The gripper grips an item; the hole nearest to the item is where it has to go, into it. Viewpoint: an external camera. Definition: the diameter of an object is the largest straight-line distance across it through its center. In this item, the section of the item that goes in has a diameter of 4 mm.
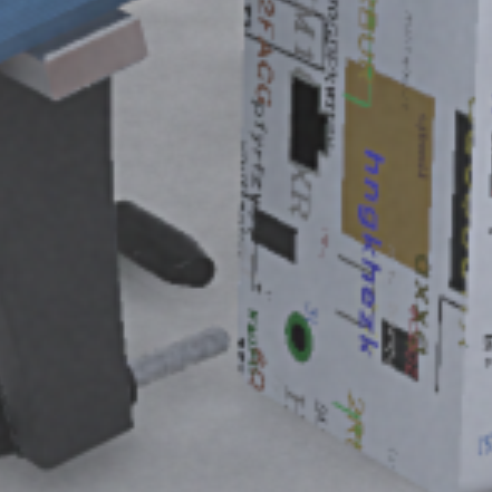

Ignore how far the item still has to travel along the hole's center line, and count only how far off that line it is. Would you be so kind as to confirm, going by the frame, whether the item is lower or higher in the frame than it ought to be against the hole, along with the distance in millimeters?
Higher, 1.9 mm
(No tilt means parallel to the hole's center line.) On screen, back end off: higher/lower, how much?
Lower, 10.3°
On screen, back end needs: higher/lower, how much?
Higher, 10.3°
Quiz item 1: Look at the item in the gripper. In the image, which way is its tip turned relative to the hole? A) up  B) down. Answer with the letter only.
A
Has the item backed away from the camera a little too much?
Yes
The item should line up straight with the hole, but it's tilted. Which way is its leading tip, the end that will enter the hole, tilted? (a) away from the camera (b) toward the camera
a
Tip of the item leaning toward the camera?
No
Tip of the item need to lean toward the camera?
Yes
